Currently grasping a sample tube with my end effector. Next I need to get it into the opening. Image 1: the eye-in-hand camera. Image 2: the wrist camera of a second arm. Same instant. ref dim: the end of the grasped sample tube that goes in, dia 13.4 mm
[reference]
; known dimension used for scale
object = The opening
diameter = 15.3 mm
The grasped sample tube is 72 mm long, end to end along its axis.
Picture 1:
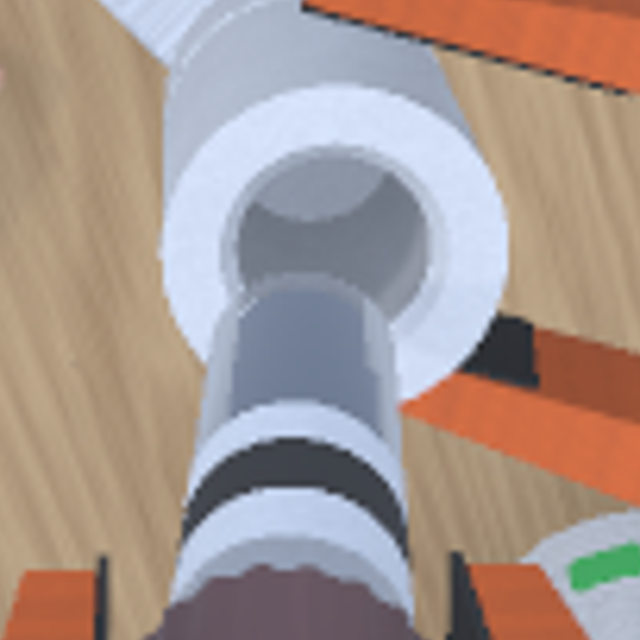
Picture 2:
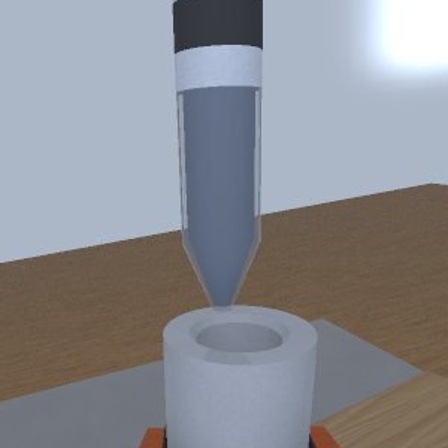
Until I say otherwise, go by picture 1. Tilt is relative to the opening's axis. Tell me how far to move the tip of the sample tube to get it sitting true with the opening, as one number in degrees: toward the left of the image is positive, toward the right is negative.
3.9°
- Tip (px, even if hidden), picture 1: (304, 300)
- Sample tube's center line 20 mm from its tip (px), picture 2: (220, 194)
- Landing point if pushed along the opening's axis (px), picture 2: (221, 327)
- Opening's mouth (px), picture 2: (239, 331)
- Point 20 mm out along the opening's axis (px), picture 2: (241, 218)
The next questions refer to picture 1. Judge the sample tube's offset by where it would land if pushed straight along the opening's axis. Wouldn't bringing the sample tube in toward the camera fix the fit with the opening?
Yes
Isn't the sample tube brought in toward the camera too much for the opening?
No
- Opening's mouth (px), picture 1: (334, 254)
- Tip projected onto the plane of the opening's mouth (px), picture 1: (302, 284)
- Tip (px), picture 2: (222, 309)
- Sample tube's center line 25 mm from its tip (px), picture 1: (299, 432)
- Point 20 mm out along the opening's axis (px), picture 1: (353, 348)
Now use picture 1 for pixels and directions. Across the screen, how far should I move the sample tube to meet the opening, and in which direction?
2.9 mm to the right
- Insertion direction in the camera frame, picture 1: [0.05, -0.29, 0.95]
